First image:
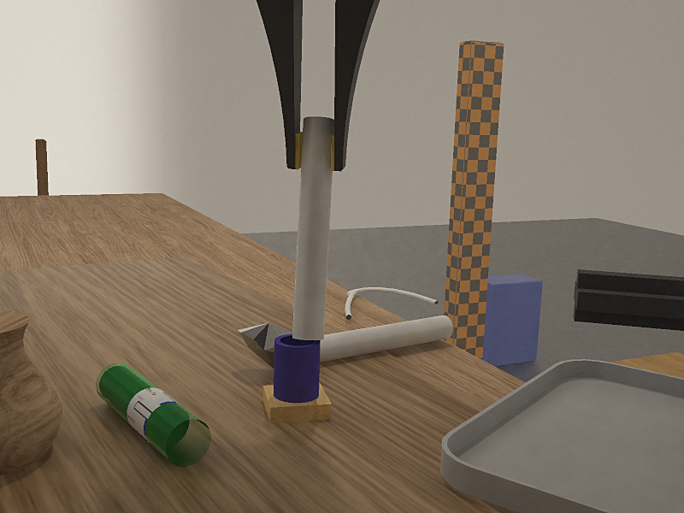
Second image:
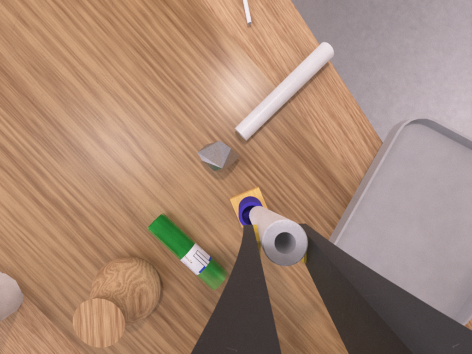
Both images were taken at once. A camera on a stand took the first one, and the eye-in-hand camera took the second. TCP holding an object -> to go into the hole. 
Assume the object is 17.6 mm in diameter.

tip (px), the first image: [308, 338]
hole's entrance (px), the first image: [297, 340]
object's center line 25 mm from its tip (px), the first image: [310, 293]
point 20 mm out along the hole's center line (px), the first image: [298, 305]
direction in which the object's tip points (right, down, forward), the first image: [-0.05, 1.00, 0.02]
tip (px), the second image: [258, 215]
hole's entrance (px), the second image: [252, 215]
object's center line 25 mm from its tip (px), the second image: [261, 218]
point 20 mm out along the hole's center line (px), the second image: [253, 221]
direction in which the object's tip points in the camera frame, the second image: [0.02, 0.09, 1.00]
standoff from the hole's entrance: 2 mm
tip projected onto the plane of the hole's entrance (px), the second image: [258, 215]
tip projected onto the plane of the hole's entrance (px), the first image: [308, 341]

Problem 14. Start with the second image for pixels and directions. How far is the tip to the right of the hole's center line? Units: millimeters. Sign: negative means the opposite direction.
+6

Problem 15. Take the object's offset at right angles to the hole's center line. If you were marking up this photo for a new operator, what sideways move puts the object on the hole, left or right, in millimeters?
Left, 6 mm

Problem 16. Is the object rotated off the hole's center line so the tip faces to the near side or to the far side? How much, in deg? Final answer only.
10 degrees to the far side

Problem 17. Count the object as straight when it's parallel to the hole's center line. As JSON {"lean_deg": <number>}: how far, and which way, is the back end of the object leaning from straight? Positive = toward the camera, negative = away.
{"lean_deg": 10}

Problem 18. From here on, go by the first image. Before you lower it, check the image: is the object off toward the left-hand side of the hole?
No

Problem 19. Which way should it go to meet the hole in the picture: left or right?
Left
